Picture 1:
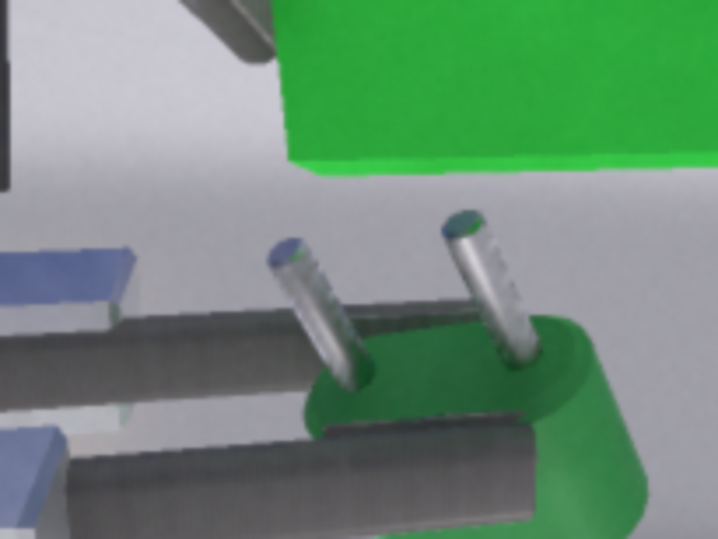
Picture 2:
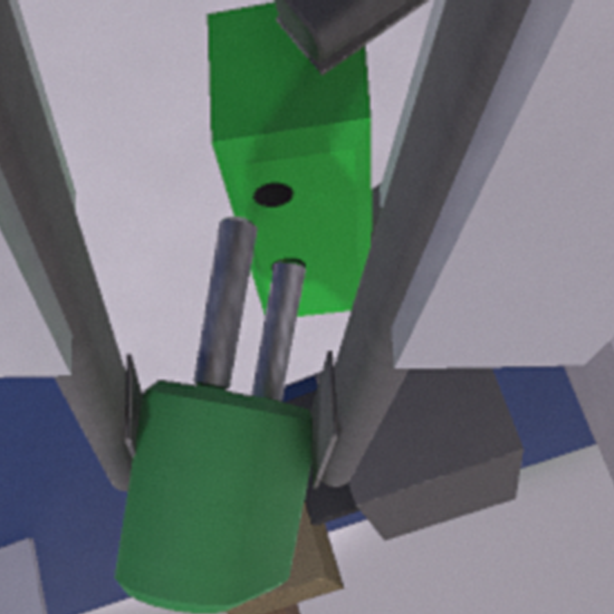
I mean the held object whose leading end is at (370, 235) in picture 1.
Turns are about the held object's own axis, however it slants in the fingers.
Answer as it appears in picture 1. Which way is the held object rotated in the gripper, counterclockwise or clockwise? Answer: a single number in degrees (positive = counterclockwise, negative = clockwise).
-23

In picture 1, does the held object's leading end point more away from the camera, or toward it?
toward

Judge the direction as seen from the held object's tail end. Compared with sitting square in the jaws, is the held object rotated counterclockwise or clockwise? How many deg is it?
counterclockwise, 23 deg

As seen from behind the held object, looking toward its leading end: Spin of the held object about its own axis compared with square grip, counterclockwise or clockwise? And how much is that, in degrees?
counterclockwise, 23 deg
